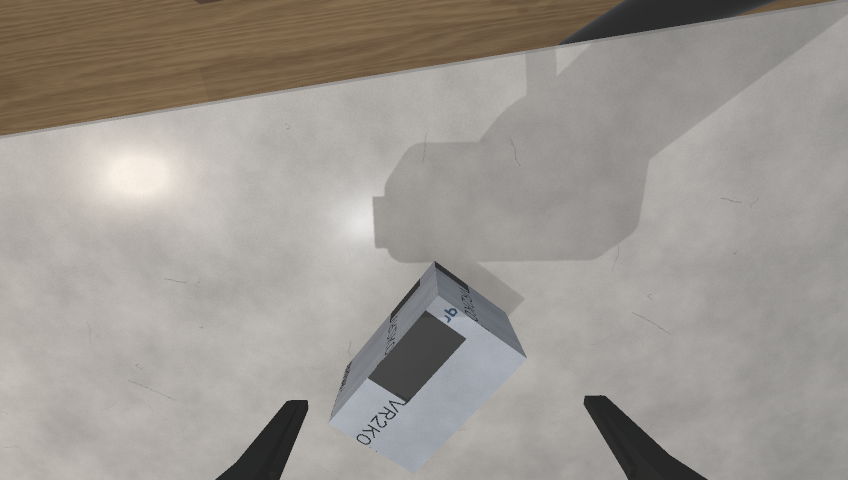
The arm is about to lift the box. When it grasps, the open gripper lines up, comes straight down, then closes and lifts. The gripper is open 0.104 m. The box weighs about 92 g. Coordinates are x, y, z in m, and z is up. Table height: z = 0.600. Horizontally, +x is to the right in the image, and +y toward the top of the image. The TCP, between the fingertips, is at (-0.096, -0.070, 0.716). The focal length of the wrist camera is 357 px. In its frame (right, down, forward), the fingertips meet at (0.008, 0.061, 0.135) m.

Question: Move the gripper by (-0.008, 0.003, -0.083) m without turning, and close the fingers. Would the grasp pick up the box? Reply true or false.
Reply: false
